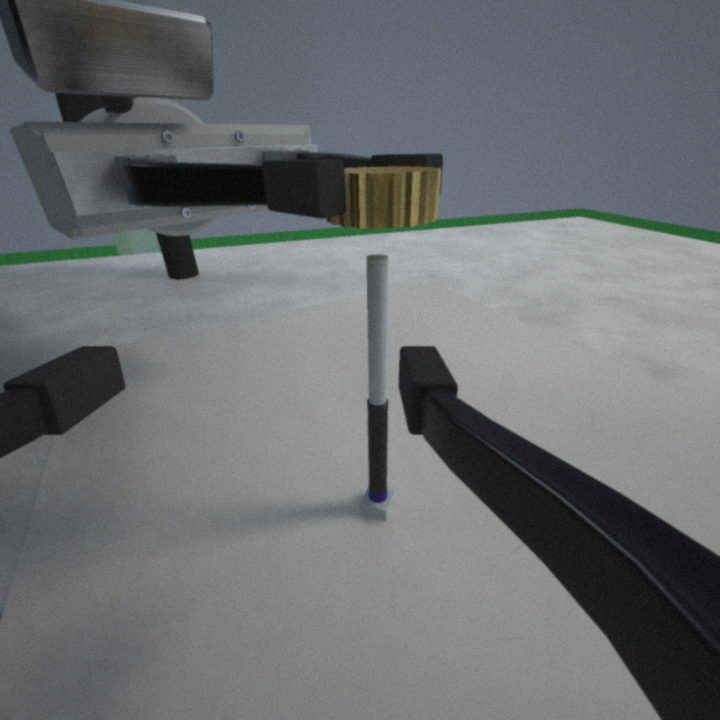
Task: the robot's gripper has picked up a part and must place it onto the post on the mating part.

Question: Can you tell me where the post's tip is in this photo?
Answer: (377, 257)
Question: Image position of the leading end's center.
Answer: (381, 218)
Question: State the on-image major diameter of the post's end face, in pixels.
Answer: 22
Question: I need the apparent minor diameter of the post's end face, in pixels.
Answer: 6
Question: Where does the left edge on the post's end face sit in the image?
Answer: (366, 257)
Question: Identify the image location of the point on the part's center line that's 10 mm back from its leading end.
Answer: (381, 182)
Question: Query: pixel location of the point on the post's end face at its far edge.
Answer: (377, 254)
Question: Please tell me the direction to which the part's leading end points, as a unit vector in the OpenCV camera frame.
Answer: [0.02, 0.87, 0.50]
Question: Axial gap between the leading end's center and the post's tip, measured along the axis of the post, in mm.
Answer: 12 mm
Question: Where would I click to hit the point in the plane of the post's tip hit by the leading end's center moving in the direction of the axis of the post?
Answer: (380, 258)
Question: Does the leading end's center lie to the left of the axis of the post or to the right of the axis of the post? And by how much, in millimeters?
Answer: 1 mm right
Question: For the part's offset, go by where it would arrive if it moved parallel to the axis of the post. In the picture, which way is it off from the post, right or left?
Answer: right
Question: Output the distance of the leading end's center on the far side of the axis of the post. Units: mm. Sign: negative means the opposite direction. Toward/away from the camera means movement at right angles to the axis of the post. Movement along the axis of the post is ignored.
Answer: -2
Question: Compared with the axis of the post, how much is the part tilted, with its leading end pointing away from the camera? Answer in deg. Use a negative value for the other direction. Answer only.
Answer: 0.0
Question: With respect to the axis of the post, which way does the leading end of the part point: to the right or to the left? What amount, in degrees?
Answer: 0.2 deg left
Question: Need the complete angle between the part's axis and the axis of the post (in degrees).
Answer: 0.2
